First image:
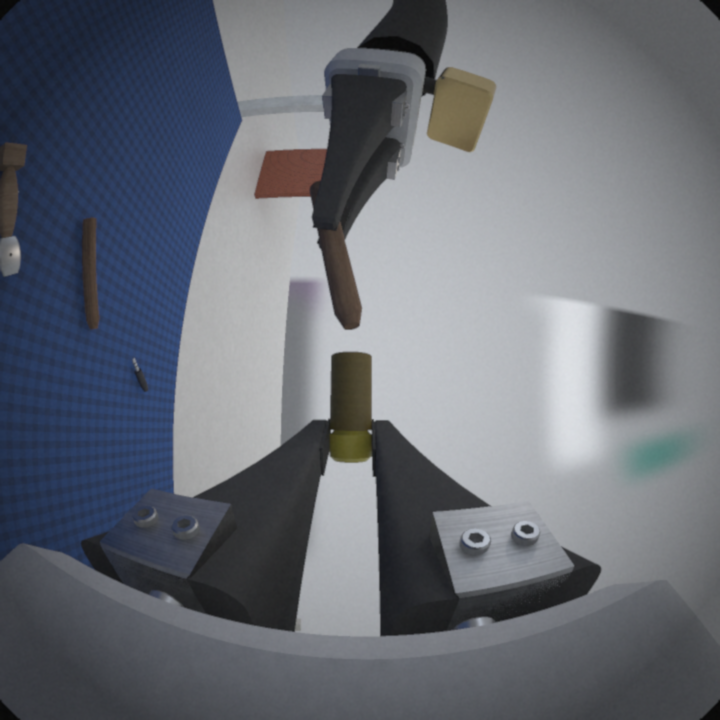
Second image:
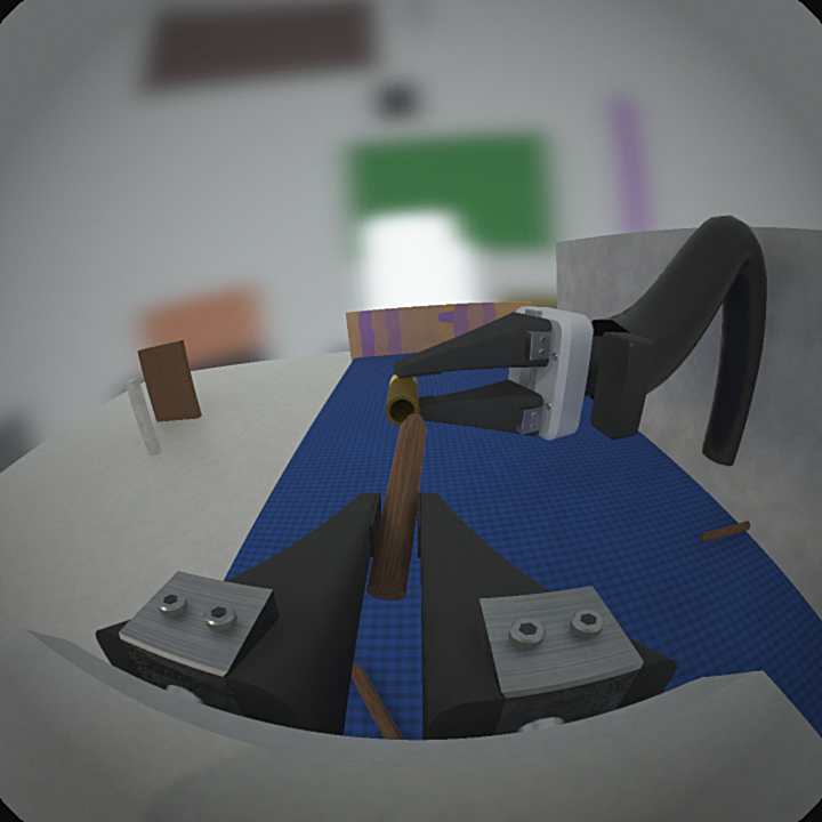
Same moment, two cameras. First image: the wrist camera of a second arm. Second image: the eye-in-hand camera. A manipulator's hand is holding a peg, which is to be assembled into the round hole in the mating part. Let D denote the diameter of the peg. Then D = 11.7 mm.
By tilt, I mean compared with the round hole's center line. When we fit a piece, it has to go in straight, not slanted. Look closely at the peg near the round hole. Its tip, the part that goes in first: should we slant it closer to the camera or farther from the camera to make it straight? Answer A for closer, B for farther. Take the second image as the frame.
B

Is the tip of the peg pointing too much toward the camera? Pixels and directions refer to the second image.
Yes

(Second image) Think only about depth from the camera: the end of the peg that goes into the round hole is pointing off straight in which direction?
Toward the camera

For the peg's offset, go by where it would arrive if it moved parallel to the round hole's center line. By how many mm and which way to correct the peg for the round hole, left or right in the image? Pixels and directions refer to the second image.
6.1 mm left

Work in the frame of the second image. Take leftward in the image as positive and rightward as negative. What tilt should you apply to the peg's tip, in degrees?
6°

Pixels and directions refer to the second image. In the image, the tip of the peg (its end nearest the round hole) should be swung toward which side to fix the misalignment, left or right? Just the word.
left
